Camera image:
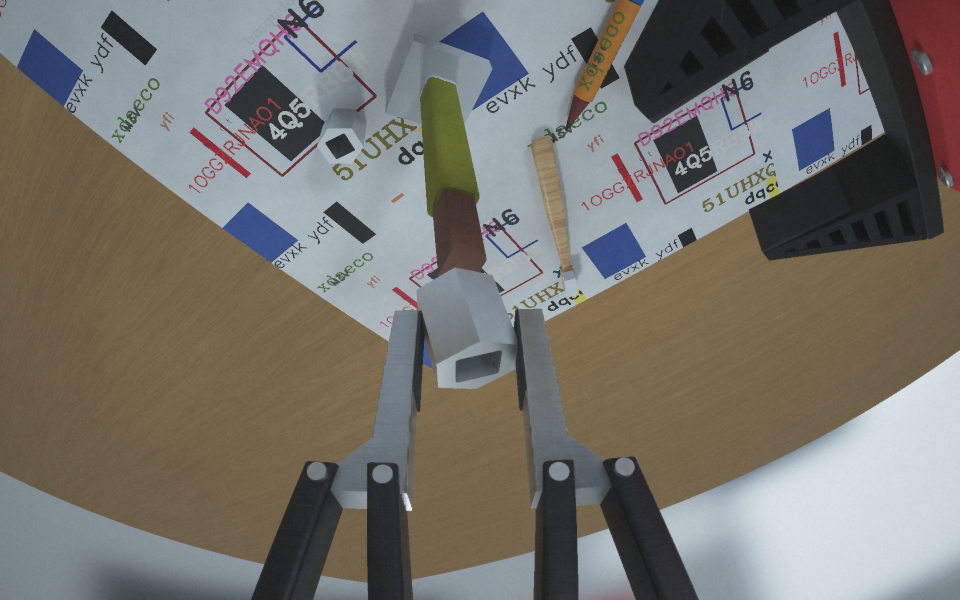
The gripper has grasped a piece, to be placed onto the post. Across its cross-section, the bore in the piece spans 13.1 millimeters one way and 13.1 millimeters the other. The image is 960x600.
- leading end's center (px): (454, 295)
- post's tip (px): (462, 267)
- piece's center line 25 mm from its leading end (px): (477, 364)
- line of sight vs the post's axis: 45°
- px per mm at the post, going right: 3.0
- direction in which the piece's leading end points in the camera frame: [-0.28, -0.76, 0.58]
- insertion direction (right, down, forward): [-0.13, -0.74, 0.66]
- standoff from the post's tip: 13.4 mm
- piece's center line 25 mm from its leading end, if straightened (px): (462, 362)
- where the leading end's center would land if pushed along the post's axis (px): (450, 265)
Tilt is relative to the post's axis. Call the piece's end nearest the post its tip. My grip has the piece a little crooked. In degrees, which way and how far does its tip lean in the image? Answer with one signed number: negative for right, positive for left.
9°
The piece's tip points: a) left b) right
a
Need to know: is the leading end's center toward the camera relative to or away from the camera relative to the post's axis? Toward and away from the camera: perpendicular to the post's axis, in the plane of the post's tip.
toward
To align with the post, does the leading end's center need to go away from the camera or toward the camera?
away
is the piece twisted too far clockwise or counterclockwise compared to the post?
counterclockwise
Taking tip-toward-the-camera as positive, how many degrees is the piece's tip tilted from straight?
5 degrees
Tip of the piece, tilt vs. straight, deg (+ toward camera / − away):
5°
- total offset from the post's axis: 4.0 mm
